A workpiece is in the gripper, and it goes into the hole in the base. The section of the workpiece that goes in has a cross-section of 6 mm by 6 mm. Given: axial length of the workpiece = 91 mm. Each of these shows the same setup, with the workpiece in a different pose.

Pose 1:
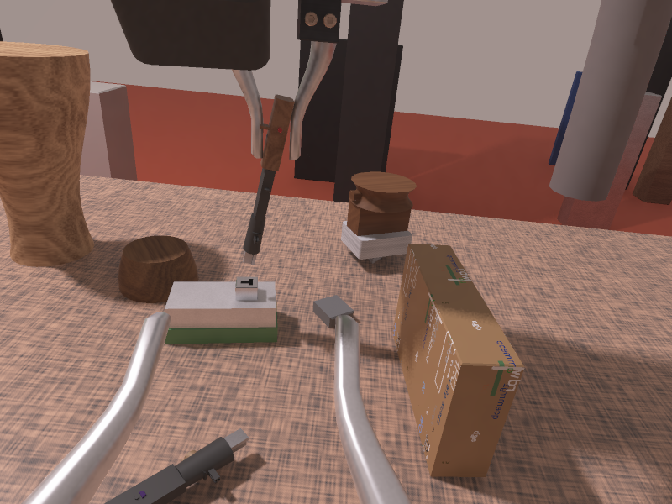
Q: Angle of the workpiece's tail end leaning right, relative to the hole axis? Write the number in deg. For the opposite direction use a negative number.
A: 11
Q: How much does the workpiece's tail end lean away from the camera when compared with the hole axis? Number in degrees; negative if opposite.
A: -3
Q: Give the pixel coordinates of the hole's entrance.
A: [246, 281]
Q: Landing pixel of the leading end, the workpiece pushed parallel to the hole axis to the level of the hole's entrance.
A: [248, 281]

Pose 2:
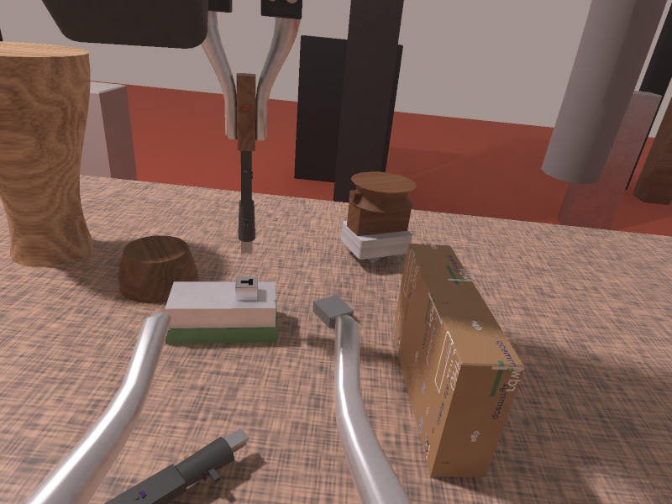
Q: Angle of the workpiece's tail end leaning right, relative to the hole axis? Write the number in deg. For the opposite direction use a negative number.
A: 0
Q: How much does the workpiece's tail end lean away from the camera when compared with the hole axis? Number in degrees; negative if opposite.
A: 0
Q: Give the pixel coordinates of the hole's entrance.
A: [246, 281]
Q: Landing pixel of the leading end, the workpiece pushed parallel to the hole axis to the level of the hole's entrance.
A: [246, 281]

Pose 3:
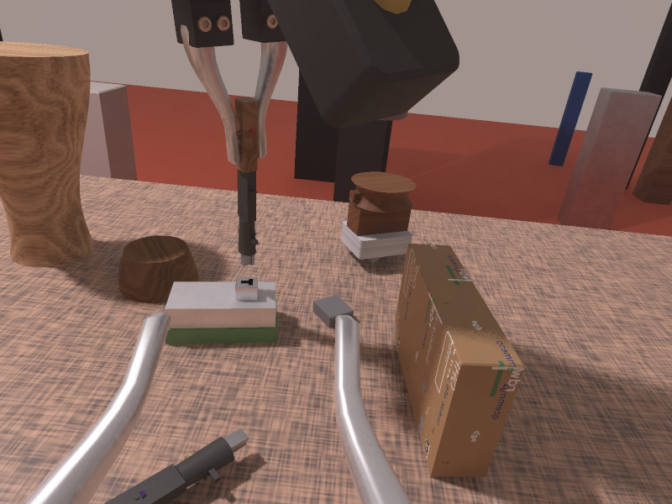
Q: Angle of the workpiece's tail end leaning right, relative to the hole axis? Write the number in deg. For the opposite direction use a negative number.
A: 0
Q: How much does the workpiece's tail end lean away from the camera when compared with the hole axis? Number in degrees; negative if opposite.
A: -3
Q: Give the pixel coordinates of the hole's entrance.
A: [246, 281]
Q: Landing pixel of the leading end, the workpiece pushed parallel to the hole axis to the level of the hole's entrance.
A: [247, 276]

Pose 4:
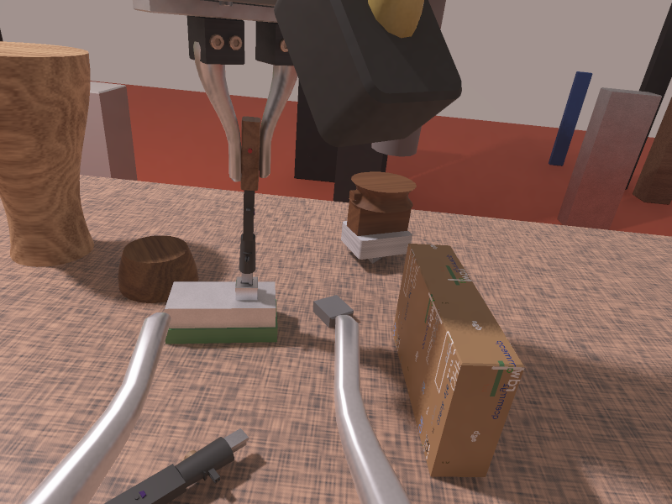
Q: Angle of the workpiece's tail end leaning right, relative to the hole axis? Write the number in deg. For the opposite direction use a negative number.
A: 1
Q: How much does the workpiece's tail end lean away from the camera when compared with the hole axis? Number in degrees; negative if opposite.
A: -2
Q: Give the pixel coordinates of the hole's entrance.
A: [246, 281]
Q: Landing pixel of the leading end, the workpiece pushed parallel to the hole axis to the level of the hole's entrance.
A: [247, 282]
